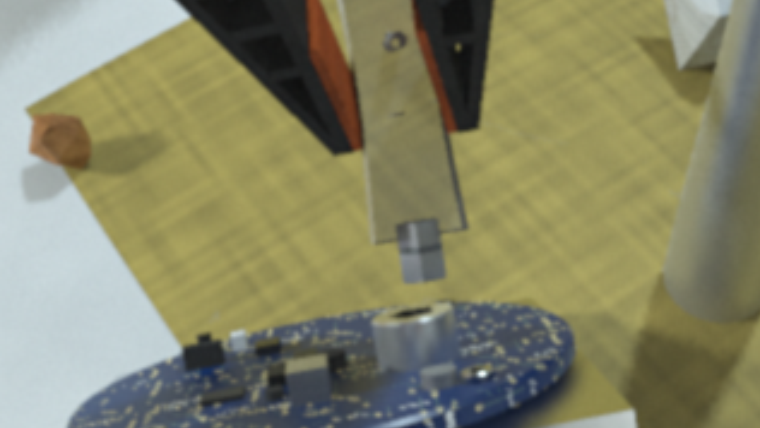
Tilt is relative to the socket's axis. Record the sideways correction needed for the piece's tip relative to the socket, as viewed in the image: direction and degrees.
Right, 2°

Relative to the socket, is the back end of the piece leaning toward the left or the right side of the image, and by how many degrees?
Toward the right side, 2 degrees

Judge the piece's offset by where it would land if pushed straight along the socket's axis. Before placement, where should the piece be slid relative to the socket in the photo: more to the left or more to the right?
It should be slid more to the left.

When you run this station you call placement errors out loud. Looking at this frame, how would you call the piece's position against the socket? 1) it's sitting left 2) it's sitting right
2

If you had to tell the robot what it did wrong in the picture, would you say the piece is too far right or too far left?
I'd say it's too far right.
